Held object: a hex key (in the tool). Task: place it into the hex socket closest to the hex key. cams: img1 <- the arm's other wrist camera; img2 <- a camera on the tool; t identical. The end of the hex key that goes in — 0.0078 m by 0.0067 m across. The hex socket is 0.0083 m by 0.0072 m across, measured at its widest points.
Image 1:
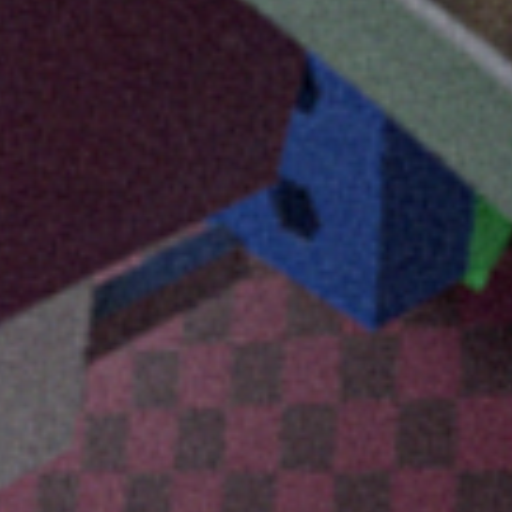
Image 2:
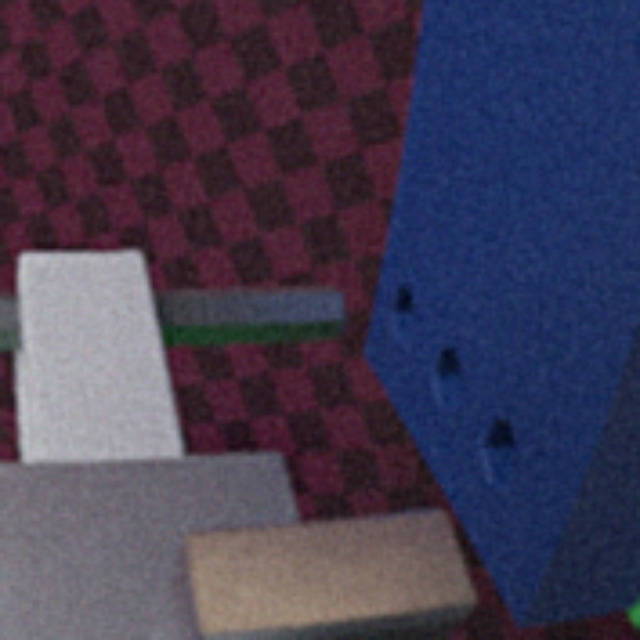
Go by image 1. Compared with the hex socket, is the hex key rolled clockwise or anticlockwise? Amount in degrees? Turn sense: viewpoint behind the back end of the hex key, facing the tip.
Clockwise, 15°

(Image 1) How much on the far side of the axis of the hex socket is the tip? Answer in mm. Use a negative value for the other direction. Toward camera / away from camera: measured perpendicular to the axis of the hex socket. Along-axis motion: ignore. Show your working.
Image 1: tip at [231, 251], hex socket at [294, 211]
Image 2: tip at [337, 312], hex socket at [402, 313]
Let g be the gap along the axis, d the offset away from image 1's camera, and s the offset downward in image 1
s ≈ 0.6 mm
In image 1 it looks 8.2 mm out along the axis: 0.82 g + 0.57 d = 8.2
In image 2 it looks -0.3 mm across the axis (down is positive): -0.97 d + 0.23 s = -0.3
Solving: g = 9.7 mm, d = 0.5 mm
So: 0.5

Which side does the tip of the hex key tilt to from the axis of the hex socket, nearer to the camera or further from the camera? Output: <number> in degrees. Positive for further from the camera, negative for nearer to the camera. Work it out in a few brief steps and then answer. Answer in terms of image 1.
Tip at [231, 251]
10 mm back along its center line: [160, 288]
If it were straight, that would be at [160, 290]
The difference has a component of 0.9 px nearer to the camera
At about 4.5 px/mm, that's 0.9 / 4.5 = 0.2 mm
Its back end leans asin(0.2 / 10) = 1° that way, so its tip points further from the camera
So: 1

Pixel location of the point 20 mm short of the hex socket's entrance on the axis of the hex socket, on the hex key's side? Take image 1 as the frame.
[157, 285]

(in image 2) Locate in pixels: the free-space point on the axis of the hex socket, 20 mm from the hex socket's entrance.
[268, 316]

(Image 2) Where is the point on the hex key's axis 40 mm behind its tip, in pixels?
[49, 320]

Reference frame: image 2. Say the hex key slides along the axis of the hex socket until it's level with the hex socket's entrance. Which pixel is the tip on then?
[400, 310]

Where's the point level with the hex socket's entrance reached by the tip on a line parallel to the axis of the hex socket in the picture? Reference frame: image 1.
[294, 216]
